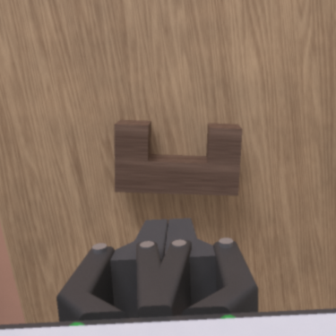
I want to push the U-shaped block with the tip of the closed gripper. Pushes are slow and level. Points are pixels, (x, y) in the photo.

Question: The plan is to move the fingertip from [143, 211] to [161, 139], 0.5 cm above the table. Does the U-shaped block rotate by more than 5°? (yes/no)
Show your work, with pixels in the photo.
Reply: In the photo, it goes mostly up.
The center of mass is at [178, 162].
The push's line passes left of the center of mass.
Pushing up, left of the center of mass, turns it clockwise.
Answer: yes
